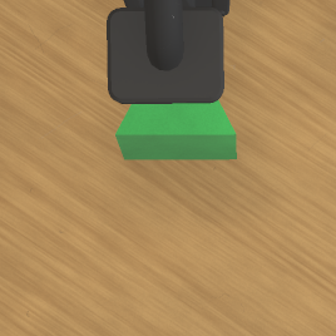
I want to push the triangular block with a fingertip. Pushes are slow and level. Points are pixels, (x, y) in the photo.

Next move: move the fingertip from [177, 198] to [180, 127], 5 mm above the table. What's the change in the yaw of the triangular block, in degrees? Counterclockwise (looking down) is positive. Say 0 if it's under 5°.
0
